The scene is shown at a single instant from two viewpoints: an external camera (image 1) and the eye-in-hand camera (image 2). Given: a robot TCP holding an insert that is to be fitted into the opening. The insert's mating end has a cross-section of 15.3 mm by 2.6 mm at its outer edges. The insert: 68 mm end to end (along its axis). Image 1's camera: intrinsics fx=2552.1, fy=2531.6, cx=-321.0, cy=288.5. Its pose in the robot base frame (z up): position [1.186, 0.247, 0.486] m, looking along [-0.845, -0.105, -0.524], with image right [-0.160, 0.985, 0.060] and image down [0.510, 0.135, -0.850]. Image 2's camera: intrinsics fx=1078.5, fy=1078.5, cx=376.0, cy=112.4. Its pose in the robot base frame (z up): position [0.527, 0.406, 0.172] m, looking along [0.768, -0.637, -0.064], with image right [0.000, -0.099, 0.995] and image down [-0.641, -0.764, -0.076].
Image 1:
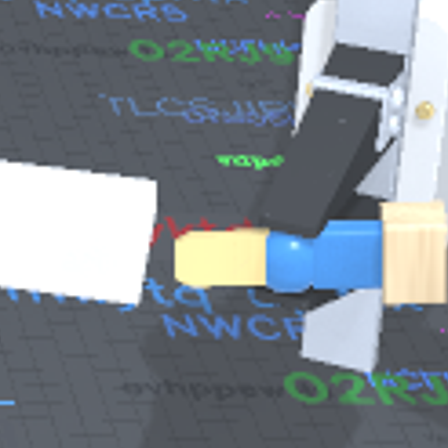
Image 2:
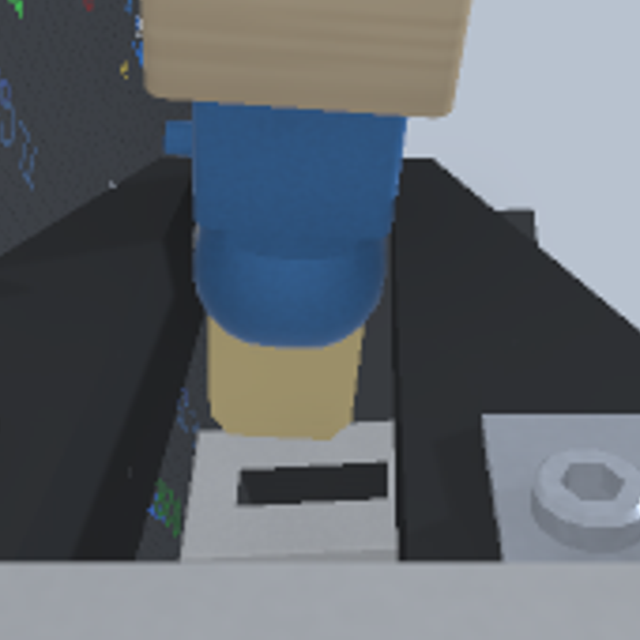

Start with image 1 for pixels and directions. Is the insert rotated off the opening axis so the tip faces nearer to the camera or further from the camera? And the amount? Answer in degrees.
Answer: Further, 6 deg
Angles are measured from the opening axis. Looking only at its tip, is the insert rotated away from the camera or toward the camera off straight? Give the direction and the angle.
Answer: Away from the camera, 6°
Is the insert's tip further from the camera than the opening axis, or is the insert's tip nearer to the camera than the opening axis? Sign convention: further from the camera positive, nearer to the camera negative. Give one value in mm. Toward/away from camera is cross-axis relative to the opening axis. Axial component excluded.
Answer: -0.6
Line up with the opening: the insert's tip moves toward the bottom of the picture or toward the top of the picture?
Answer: Up
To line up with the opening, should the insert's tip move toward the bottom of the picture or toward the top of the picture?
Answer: Up
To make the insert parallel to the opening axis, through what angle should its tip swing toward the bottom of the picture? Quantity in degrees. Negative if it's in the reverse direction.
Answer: -9
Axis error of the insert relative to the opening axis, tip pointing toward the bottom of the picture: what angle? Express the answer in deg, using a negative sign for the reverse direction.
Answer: 9
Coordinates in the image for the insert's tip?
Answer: [175, 259]
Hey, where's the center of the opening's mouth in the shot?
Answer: [147, 242]
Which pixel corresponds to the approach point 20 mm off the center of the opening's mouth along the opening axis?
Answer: [224, 253]
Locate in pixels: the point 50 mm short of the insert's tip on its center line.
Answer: [372, 254]
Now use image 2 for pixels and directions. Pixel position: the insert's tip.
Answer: [280, 430]
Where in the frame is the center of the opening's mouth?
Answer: [312, 484]
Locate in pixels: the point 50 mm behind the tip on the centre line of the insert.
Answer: [302, 76]
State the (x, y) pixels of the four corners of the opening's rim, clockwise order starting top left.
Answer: [239, 469], [388, 461], [388, 498], [235, 507]
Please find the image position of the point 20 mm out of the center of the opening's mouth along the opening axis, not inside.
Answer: [286, 377]
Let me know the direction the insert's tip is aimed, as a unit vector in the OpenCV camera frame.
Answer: [-0.09, 0.77, 0.63]
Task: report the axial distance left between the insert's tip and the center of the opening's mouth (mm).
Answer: 7.6 mm
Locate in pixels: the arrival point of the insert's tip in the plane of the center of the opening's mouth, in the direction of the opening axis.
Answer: [290, 468]
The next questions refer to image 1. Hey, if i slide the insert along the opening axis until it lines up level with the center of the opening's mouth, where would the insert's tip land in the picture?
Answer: [145, 255]
